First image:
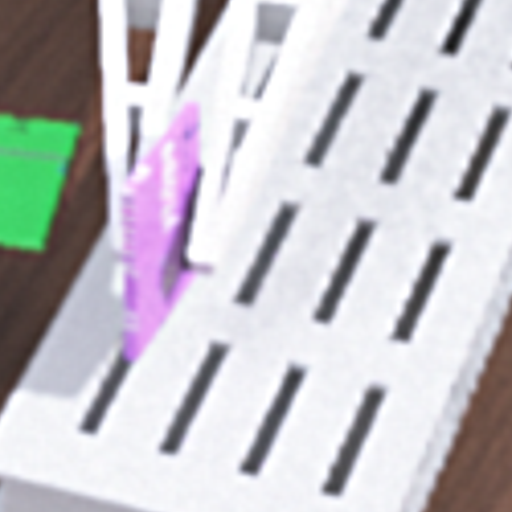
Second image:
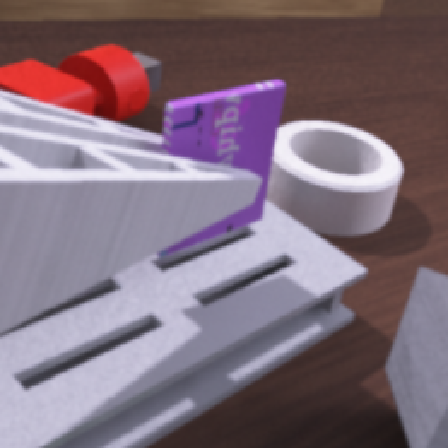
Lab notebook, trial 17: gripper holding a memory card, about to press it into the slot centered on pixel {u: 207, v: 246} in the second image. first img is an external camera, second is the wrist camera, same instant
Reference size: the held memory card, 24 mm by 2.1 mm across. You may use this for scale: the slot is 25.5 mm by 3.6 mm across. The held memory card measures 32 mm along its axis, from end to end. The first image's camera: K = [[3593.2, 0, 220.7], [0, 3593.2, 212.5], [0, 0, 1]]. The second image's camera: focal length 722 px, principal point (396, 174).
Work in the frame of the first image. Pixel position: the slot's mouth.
(192, 396)

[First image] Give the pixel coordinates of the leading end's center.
(164, 314)

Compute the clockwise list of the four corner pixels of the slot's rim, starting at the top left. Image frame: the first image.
(209, 338), (231, 344), (175, 456), (153, 450)

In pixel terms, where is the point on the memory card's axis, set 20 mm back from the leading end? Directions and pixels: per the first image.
(162, 209)

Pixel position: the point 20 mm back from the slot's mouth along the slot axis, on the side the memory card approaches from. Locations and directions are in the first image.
(193, 300)

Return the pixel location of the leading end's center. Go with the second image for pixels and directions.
(210, 235)

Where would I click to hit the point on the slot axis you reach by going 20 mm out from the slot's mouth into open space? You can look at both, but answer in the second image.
(220, 166)

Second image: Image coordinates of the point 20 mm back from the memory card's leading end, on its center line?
(222, 150)

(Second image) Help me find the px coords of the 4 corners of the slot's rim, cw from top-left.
(151, 261), (246, 225), (257, 232), (162, 270)

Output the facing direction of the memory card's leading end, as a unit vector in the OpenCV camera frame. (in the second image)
[-0.24, 0.83, 0.51]

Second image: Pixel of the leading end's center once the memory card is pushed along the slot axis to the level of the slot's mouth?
(204, 273)

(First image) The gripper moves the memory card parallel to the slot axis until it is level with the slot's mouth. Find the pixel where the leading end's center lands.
(164, 358)

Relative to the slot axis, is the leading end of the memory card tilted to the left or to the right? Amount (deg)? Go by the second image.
right, 1°

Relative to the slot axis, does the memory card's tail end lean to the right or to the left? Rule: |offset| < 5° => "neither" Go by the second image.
neither

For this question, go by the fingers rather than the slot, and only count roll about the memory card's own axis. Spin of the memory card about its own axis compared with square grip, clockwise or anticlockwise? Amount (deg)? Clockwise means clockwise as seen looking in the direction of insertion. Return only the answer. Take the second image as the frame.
clockwise, 14°

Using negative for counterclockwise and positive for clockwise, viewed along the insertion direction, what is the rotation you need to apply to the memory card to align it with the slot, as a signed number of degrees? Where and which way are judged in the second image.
-4°

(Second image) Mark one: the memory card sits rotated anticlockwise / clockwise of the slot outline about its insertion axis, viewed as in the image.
clockwise

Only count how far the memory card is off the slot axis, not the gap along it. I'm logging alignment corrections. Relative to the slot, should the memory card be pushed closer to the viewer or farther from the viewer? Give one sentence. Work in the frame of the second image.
It should be pushed farther from the viewer.

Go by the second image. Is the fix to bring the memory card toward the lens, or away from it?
Away from the lens, 9.4 mm.

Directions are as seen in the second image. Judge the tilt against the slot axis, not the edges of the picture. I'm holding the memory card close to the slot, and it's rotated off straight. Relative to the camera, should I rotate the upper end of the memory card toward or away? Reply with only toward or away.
away

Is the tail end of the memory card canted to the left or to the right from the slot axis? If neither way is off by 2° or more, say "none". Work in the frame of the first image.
none

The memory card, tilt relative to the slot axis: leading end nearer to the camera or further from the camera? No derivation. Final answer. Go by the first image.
nearer
